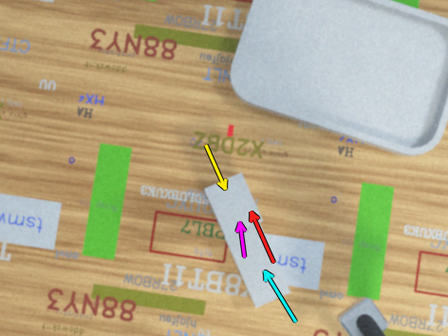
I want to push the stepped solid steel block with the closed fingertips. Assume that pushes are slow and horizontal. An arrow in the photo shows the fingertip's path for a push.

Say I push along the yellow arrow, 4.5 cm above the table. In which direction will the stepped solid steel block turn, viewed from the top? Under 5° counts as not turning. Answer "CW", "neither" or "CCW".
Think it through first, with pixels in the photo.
The push goes from (206, 145) to (225, 188).
In the photo, it goes mostly down.
The center of mass is at (239, 222).
The push's line passes through the center of mass.
Pushing down, through the center of mass, slides it with almost no turn.
Answer: neither
